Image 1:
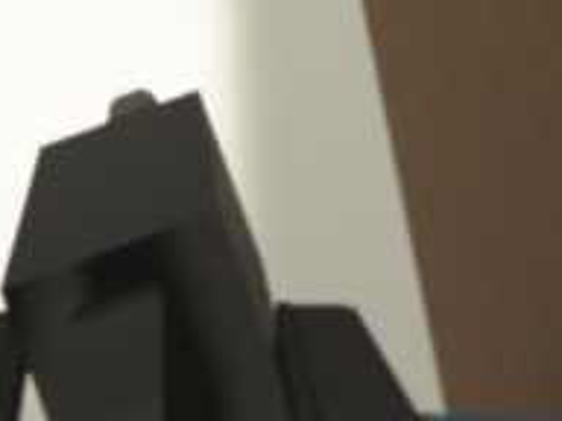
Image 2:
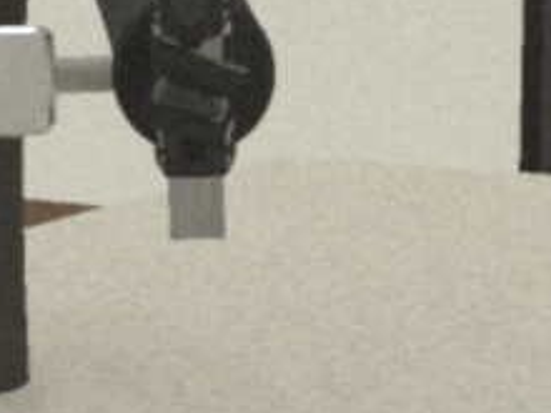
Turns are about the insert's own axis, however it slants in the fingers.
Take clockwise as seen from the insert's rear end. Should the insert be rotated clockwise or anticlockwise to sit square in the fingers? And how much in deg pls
19° clockwise
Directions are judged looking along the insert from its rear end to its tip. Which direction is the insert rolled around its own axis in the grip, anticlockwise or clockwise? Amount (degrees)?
19° anticlockwise
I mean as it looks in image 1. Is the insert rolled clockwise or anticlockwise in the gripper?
anticlockwise
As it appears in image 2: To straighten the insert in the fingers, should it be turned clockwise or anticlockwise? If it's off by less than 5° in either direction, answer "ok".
anticlockwise
